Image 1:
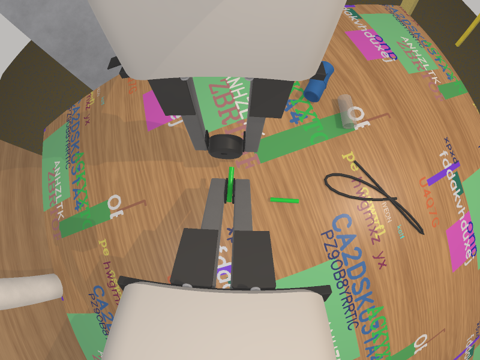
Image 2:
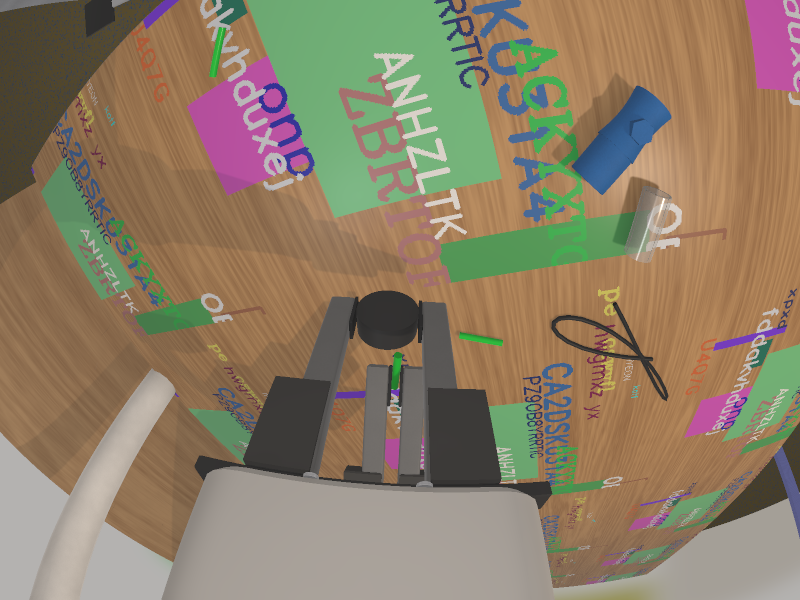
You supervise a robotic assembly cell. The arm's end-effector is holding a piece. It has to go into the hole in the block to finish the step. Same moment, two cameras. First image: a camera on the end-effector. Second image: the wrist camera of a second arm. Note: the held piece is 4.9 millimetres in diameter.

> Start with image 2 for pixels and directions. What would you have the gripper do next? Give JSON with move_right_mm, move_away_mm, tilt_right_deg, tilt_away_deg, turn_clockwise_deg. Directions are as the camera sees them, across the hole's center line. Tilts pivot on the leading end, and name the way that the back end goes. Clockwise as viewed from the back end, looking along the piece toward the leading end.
{"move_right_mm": -8.0, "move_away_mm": 1.4, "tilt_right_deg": 2, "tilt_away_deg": -2, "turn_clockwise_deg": 0}
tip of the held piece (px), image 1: (231, 167)
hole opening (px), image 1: (224, 153)
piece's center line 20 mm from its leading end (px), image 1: (230, 188)
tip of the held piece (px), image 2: (398, 355)
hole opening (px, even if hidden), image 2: (384, 337)
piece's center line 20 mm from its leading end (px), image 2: (395, 375)
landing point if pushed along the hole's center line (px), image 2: (399, 339)
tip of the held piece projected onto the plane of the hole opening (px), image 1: (232, 153)
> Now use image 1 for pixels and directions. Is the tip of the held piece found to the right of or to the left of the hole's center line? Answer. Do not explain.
right
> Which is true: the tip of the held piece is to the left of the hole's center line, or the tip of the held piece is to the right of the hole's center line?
right
